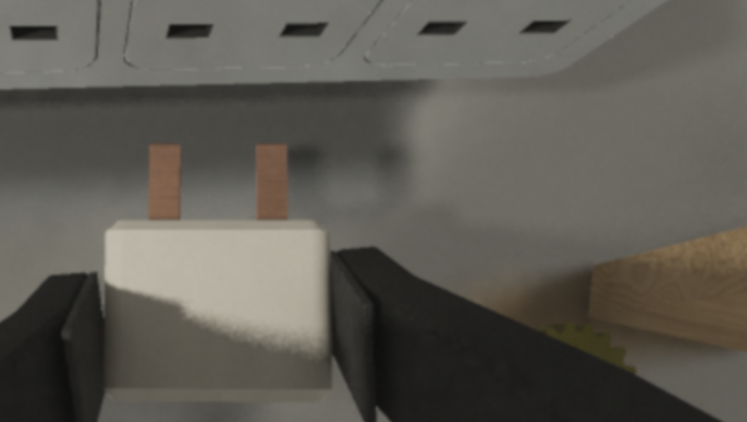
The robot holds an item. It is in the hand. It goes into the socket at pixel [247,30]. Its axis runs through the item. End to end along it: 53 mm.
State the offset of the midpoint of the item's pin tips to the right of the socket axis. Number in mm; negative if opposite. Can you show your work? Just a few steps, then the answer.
Tip at (218, 145), socket at (247, 30)
Gap along the axis ≈ 16.1 mm
Pushed straight in, it lands at (211, 72)
Its miss has a component of 39.2 px to the left
Scale that way ≈ 5.02 px/mm
Offset = 39.2 / 5.02 = 7.8 mm
Answer: -7.8
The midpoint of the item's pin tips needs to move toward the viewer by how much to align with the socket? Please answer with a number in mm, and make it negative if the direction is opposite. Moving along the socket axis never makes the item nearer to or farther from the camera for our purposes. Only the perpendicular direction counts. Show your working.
Tip at (218, 145), socket at (247, 30)
Gap along the axis ≈ 16.1 mm
Pushed straight in, it lands at (211, 72)
Its miss has a component of 37.2 px away from the viewer
Scale that way ≈ 2.03 px/mm
Offset = 37.2 / 2.03 = 18.3 mm
Answer: +18.3
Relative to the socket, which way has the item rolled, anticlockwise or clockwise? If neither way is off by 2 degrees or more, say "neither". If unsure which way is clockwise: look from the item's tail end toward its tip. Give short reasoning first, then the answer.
Across its tip, its midline runs from (150, 145) to (286, 145)
Matched to the socket, that would run from (150, 141) to (284, 149)
So it's rolled about 10° anticlockwise
Answer: Anticlockwise
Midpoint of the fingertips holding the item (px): (216, 312)
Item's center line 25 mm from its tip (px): (217, 263)
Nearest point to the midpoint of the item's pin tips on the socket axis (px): (255, 112)
